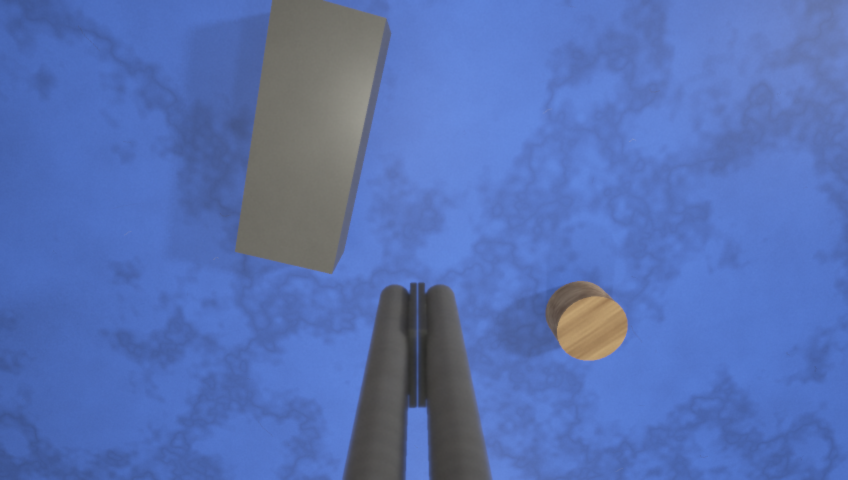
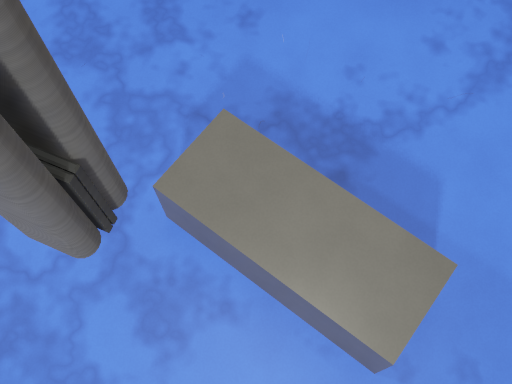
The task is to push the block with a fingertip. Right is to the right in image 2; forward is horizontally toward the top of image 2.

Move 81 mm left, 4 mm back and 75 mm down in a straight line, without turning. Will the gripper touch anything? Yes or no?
No
